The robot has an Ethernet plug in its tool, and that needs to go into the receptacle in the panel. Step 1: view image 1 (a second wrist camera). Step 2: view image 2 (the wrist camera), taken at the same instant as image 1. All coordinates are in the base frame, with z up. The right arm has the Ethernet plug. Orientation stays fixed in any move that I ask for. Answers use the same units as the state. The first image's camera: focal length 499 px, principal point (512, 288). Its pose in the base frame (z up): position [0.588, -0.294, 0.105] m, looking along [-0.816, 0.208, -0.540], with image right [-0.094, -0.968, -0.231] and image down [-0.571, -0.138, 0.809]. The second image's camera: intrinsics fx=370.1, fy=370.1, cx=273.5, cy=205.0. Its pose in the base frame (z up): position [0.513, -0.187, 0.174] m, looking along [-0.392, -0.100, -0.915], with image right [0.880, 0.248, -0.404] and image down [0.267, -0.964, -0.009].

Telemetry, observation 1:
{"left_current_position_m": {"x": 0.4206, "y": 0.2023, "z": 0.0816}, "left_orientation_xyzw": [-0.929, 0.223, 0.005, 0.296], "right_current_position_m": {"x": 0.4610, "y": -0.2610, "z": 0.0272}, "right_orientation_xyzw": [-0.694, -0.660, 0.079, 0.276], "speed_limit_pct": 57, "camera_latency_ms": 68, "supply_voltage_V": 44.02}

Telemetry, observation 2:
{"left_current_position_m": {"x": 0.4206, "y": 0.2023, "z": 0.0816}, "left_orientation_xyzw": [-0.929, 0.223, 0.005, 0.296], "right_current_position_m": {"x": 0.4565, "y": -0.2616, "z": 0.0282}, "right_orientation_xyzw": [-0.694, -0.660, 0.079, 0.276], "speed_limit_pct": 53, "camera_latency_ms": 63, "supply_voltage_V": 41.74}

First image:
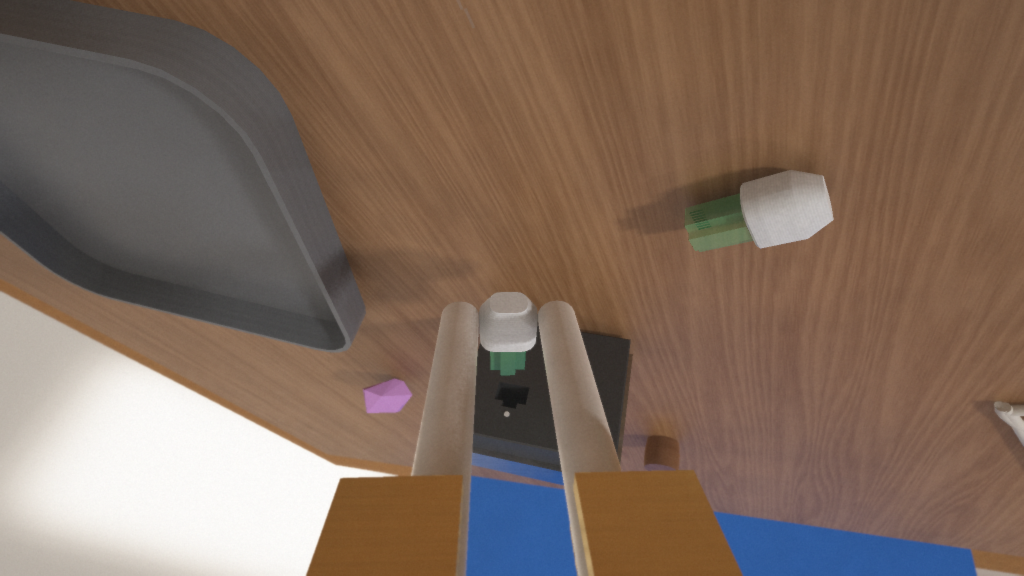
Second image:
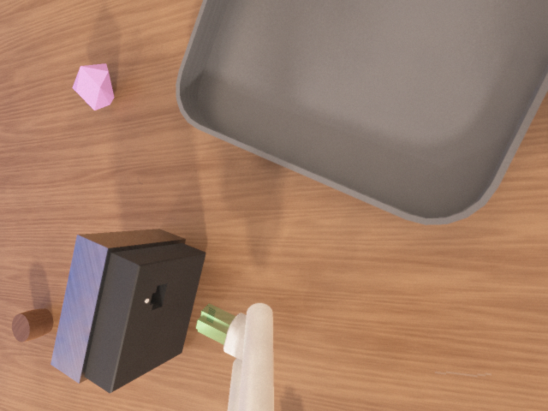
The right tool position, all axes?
{"x": 0.4565, "y": -0.2616, "z": 0.0282}
